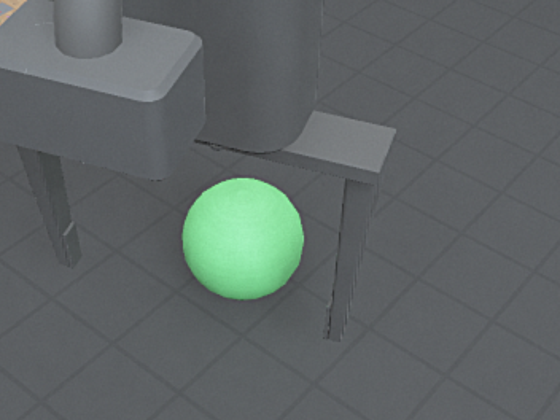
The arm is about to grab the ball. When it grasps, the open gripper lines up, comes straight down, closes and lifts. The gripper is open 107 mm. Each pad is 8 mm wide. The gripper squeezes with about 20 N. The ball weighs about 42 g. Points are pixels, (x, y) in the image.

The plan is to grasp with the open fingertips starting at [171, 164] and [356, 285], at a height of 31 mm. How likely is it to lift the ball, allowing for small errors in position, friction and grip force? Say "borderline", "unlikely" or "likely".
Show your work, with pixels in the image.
Way in: clear.
The fingers overlap it by 20 mm from their tips.
Width at the pads: 48 mm
Once gripped, the pads press on it about 15° from head-on.
Weight: about 42 g
Center of mass: [243, 239], 8 mm horizontally from the middle of where it's gripped
The pads can hold that.
Answer: likely
